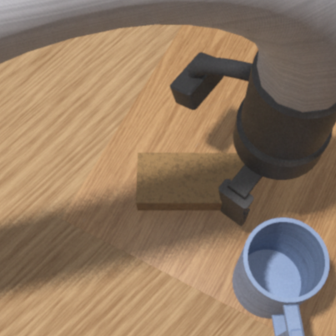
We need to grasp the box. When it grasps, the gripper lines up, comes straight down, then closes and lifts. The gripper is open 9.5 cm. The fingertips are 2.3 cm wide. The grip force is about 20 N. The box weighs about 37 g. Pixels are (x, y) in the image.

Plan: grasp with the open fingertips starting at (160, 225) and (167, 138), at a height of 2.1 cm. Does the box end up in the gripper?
Yes.
